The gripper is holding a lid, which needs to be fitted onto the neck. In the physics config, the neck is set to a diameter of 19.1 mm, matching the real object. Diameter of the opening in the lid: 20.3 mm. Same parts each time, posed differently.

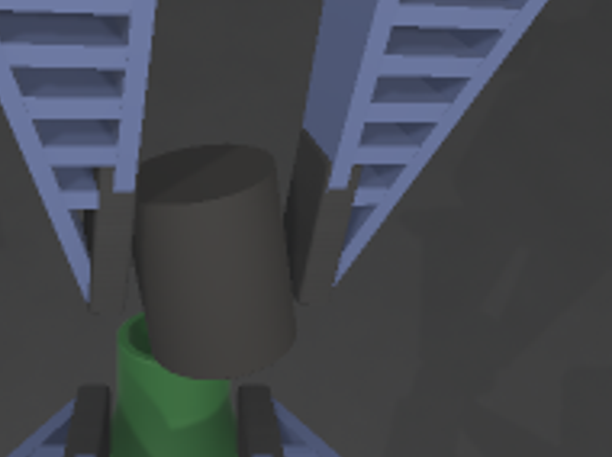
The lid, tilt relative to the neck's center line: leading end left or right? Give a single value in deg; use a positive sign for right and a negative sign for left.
9
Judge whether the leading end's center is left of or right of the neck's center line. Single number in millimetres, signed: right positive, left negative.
8.2
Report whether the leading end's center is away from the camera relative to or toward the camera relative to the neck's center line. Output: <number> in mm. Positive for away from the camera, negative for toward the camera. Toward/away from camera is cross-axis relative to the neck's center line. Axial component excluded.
-4.4
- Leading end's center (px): [223, 337]
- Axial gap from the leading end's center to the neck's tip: 2.0 mm

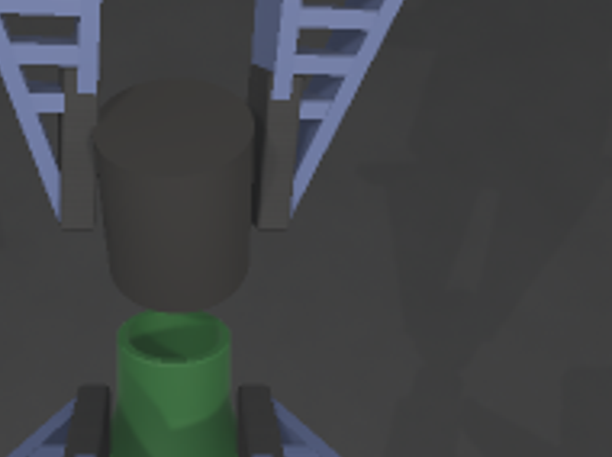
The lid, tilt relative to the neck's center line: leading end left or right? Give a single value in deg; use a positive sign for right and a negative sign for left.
2
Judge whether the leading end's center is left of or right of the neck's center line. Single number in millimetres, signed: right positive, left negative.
0.9
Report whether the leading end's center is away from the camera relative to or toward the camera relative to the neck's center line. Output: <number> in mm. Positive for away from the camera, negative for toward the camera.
5.3
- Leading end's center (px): [179, 260]
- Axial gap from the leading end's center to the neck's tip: 11.0 mm

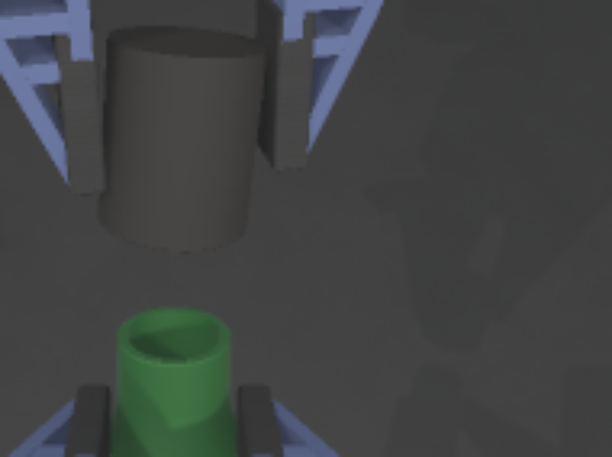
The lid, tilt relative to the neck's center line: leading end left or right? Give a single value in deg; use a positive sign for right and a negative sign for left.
-4
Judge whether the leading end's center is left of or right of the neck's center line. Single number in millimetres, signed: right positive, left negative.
-0.3
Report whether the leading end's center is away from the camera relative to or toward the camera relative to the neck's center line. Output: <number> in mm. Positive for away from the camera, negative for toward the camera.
0.3
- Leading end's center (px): [172, 220]
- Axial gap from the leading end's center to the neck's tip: 20.4 mm

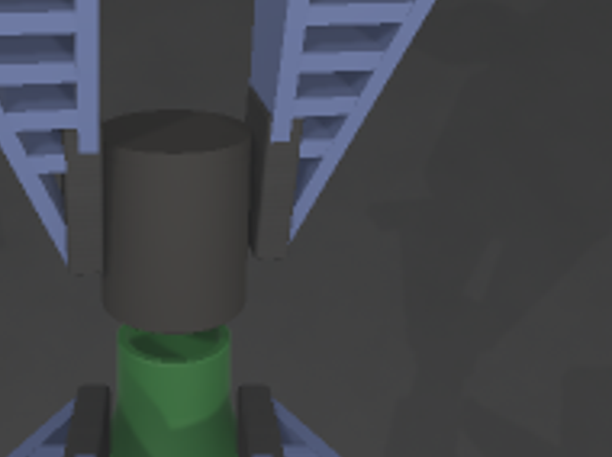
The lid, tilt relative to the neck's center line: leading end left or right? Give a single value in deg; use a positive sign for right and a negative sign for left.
0
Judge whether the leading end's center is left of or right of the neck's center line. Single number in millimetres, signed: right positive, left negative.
0.0
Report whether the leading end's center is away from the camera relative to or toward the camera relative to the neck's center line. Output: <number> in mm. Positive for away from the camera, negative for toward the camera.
0.0
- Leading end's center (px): [173, 298]
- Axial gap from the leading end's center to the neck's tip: 6.7 mm
